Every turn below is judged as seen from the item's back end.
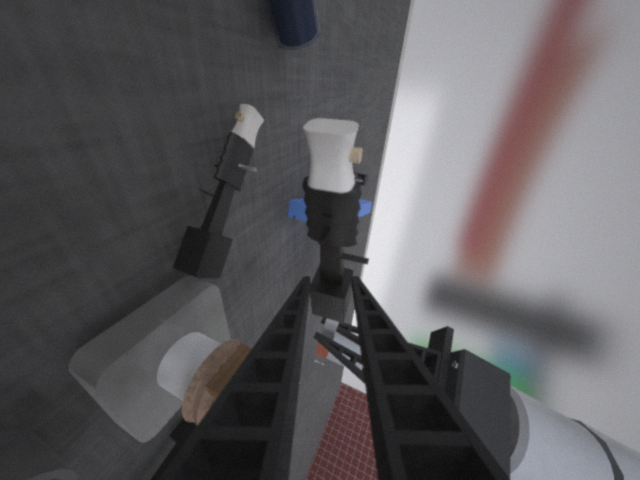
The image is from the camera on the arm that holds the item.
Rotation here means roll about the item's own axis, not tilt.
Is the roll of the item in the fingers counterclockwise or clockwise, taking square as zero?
clockwise
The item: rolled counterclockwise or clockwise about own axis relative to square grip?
clockwise
